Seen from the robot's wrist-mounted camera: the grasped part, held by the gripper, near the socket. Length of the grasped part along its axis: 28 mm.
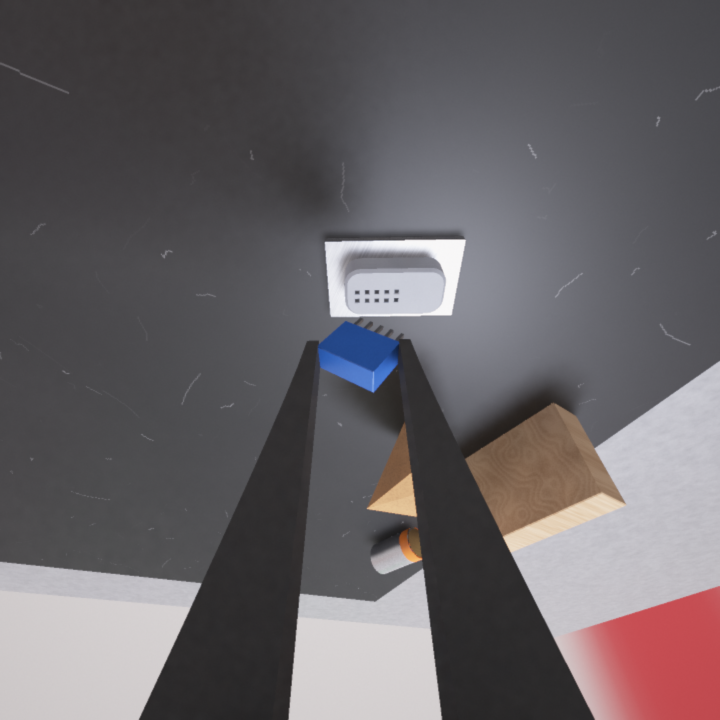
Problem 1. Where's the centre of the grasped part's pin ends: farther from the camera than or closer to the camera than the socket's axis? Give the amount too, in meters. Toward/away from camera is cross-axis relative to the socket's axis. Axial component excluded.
Closer, 0.0059 m
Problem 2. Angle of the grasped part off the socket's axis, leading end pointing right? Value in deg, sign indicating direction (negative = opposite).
34.0
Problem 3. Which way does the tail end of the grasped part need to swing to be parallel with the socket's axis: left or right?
Right
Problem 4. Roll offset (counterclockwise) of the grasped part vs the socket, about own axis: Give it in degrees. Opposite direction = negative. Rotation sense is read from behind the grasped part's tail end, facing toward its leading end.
0.0
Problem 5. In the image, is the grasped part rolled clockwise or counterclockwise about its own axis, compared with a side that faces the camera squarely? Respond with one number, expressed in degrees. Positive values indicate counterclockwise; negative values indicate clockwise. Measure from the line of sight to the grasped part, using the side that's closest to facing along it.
32.2
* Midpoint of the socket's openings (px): [376, 296]
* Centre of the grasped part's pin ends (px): [381, 331]
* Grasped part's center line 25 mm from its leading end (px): [348, 364]
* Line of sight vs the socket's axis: 32.6°
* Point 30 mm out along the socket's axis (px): [379, 332]
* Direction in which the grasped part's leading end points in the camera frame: [0.55, -0.57, 0.61]
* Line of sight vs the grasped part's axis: 46.9°
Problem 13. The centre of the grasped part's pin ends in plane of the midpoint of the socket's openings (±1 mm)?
No
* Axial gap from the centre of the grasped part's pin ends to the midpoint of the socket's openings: 0.0374 m
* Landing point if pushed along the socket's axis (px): [377, 286]
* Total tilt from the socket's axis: 34.1°
